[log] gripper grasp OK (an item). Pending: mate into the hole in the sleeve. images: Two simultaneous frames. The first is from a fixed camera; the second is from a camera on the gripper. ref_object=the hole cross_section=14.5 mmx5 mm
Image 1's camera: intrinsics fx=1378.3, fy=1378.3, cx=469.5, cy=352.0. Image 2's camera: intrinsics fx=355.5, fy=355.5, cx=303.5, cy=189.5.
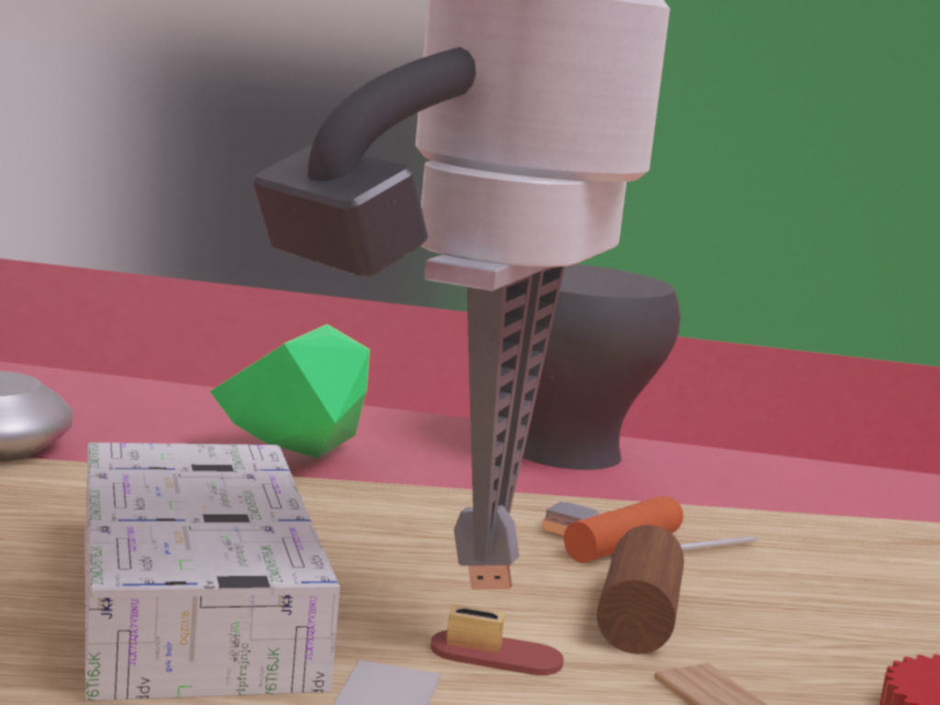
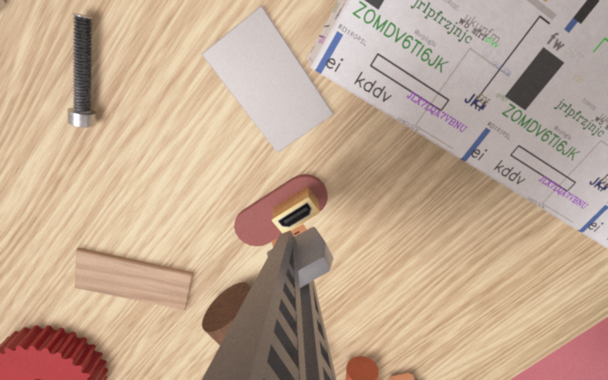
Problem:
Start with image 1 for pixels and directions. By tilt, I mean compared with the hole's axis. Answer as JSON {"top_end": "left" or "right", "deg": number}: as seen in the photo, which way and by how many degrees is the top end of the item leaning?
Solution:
{"top_end": "left", "deg": 14}
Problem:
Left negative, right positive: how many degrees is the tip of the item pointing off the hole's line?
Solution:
14°
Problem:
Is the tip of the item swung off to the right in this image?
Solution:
Yes.
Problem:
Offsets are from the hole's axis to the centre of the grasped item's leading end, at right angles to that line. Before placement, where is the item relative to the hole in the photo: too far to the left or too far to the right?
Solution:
It's too far to the right.
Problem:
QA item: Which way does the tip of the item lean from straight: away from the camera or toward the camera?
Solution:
The tip leans 4° toward the camera.
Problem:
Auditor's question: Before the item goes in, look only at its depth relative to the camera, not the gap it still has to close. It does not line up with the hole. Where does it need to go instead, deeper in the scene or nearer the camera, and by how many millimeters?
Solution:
Nearer the camera, 1.2 mm
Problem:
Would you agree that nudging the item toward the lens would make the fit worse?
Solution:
No
